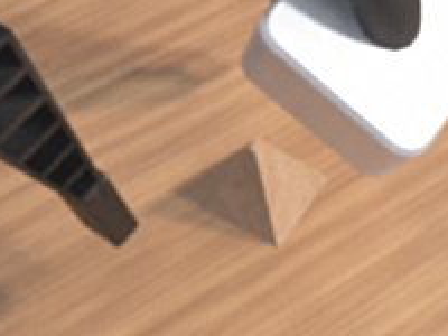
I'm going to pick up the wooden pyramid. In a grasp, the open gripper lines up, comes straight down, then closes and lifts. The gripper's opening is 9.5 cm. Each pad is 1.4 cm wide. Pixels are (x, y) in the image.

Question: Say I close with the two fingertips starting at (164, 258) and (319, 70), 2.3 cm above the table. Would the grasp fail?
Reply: No
